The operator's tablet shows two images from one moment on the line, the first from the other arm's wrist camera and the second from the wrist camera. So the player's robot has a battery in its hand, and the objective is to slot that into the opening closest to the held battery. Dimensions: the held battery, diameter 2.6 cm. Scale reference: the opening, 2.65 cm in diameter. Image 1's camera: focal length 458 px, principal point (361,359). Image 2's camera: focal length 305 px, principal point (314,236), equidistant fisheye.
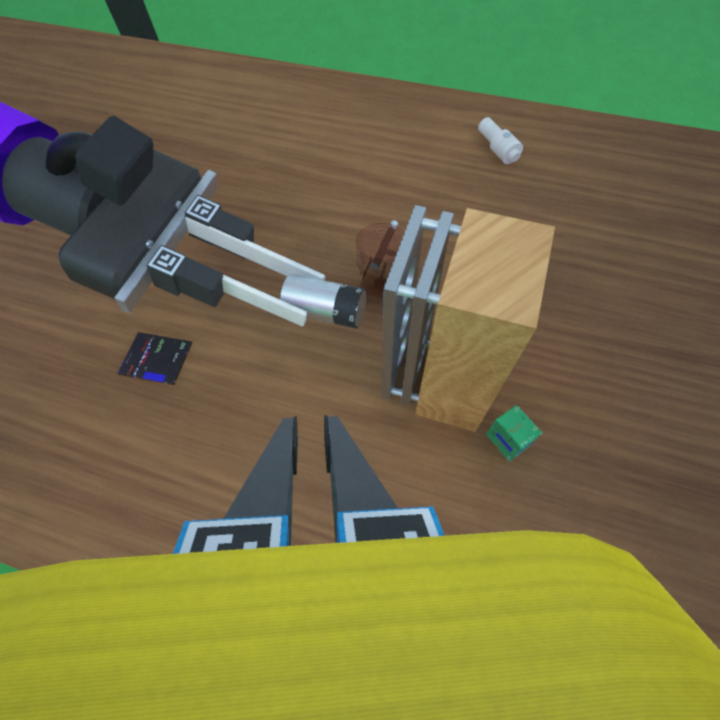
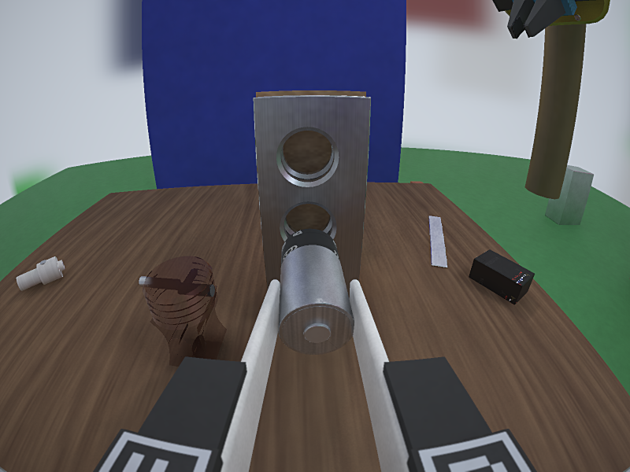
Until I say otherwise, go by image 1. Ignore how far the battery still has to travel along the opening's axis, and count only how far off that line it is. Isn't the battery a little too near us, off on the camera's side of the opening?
No
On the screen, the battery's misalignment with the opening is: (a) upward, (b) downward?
(b) downward
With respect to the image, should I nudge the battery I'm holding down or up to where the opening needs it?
up
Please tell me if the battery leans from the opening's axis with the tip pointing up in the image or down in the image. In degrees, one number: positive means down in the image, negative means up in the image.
-2.7
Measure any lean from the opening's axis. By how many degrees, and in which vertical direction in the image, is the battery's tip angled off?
2.7° up
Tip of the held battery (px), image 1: (361,308)
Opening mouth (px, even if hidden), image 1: (396,316)
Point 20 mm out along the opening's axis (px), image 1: (366,308)
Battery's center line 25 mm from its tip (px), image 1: (324,301)
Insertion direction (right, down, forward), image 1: [0.95, 0.26, -0.17]
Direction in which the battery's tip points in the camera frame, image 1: [0.96, 0.22, -0.18]
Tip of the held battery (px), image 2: (309,252)
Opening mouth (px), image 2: (308,228)
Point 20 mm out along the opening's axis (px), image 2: (308,246)
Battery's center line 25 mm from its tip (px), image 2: (312,286)
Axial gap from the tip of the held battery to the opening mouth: 23.3 mm
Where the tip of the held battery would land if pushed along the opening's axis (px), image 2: (308,230)
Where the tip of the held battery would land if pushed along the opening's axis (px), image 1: (396,318)
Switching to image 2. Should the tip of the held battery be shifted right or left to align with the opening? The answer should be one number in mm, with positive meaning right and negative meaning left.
-0.2
